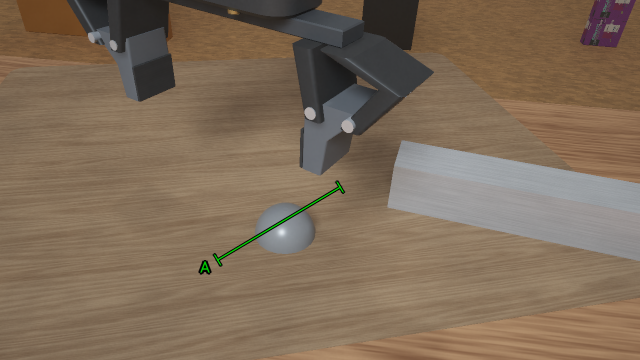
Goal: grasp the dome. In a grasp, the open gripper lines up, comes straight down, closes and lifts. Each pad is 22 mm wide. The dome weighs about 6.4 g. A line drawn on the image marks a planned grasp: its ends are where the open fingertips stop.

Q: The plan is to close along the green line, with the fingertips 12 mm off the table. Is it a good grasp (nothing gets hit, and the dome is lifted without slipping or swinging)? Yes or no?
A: No
